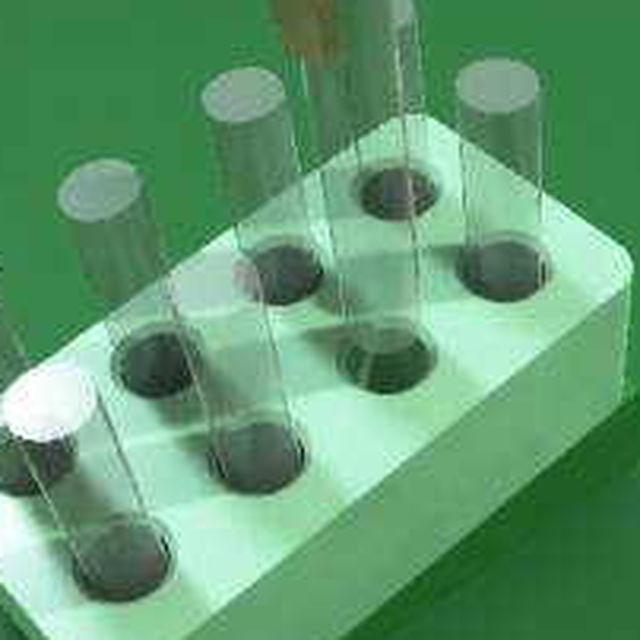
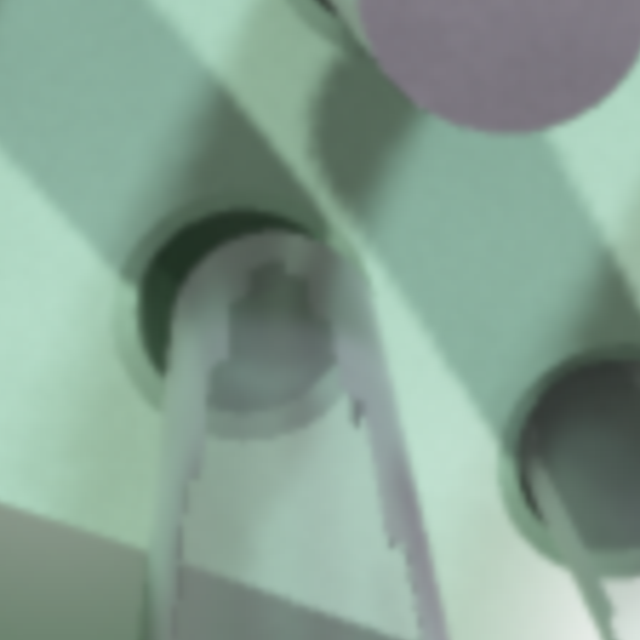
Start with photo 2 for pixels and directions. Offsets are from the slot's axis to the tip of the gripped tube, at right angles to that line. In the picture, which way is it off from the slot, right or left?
right
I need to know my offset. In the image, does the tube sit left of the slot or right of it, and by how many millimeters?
Right of it, 2.2 mm
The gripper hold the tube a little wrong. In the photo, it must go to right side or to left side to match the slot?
Left side
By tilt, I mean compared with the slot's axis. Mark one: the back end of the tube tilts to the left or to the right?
left
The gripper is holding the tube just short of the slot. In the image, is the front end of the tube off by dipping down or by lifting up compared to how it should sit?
up
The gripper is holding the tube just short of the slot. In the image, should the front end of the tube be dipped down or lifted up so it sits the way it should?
down
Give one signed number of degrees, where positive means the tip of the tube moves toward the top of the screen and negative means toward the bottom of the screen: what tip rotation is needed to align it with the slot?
-2
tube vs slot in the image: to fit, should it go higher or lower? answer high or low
low
